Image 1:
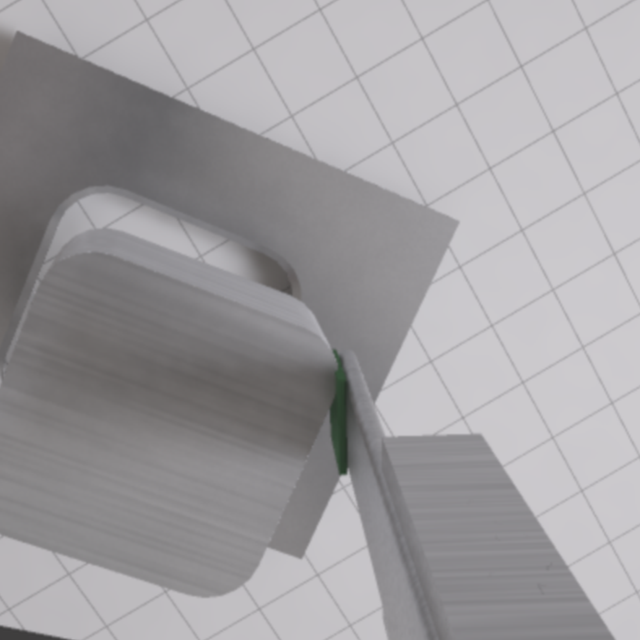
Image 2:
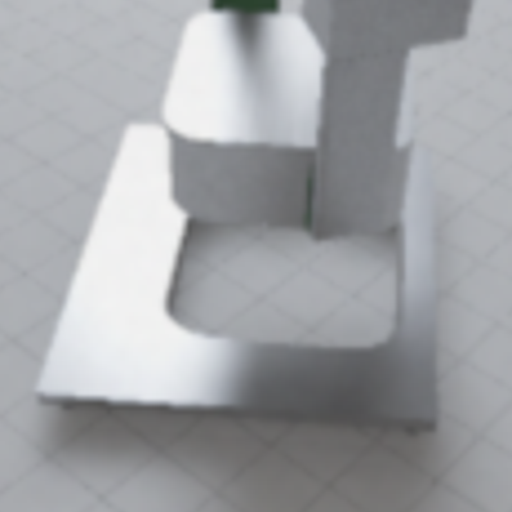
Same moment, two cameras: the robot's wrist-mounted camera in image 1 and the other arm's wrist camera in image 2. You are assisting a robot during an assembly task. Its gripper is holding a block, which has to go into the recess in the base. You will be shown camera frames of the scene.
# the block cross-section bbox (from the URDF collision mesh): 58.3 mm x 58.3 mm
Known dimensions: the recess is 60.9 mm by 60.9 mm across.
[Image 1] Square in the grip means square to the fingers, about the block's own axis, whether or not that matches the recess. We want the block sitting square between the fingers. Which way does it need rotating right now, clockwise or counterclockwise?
It needs rotating counterclockwise, by 24°.
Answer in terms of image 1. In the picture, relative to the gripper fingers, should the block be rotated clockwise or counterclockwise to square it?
It should be rotated counterclockwise.
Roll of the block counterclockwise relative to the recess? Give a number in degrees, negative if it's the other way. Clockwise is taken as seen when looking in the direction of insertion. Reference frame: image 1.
1
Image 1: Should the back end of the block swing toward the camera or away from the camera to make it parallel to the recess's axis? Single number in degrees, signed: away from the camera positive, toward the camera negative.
-1
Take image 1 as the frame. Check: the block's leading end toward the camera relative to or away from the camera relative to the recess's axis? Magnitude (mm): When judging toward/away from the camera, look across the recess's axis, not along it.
away, 0.9 mm
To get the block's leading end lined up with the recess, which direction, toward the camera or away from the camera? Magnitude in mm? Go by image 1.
toward, 0.9 mm
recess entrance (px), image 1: (147, 339)
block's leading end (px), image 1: (156, 388)
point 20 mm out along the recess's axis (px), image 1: (145, 364)
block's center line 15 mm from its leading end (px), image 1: (154, 415)
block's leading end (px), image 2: (292, 156)
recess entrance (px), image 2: (289, 261)
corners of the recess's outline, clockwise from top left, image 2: (198, 187), (398, 202), (395, 345), (162, 329)
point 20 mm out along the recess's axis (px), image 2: (290, 205)
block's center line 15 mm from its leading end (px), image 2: (294, 107)
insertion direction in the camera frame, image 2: [-0.07, 0.71, 0.70]
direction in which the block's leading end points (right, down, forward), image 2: [-0.09, 0.70, 0.70]
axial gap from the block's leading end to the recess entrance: 33.8 mm
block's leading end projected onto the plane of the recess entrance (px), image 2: (290, 254)
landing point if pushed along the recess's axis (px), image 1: (158, 343)
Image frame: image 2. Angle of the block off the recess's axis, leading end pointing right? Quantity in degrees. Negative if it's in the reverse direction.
-1
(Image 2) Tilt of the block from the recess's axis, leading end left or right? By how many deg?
left, 1 deg
